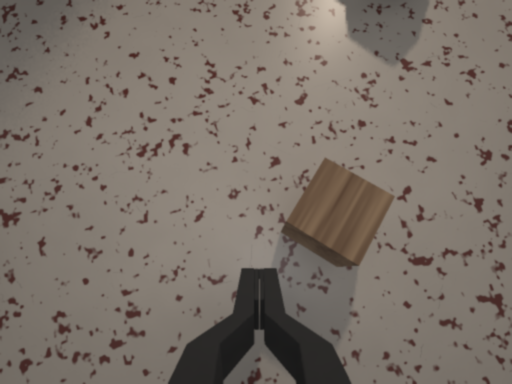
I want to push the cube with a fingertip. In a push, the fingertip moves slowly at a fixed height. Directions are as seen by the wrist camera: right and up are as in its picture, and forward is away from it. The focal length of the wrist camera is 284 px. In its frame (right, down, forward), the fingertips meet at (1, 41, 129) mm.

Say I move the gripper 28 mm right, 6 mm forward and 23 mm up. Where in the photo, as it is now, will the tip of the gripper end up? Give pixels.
(316, 229)

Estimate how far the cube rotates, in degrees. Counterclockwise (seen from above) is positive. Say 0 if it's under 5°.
0

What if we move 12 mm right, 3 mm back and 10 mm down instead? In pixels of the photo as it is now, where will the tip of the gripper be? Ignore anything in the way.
(287, 308)
